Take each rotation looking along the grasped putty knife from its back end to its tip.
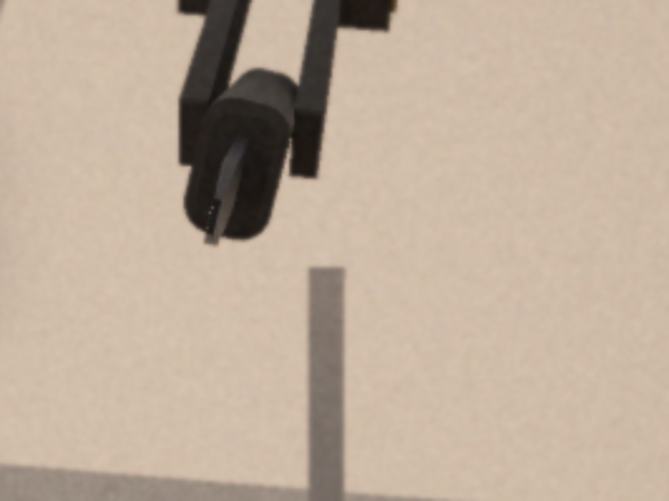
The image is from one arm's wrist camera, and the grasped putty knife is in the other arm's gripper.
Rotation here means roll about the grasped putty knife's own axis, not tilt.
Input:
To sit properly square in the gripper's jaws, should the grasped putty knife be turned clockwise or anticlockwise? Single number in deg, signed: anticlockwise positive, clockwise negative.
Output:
-8
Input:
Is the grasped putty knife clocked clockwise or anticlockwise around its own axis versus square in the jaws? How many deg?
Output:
anticlockwise, 8°
